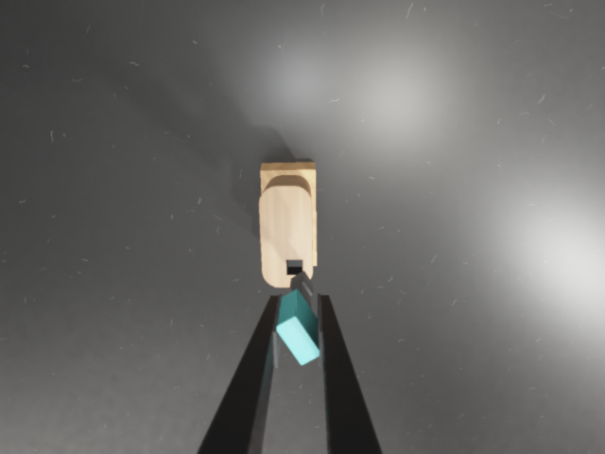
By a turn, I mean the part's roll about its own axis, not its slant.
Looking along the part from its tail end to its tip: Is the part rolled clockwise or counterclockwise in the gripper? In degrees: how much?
31° counterclockwise
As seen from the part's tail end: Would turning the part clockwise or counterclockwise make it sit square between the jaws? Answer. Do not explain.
clockwise
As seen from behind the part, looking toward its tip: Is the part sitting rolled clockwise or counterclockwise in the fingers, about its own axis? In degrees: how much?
31° counterclockwise
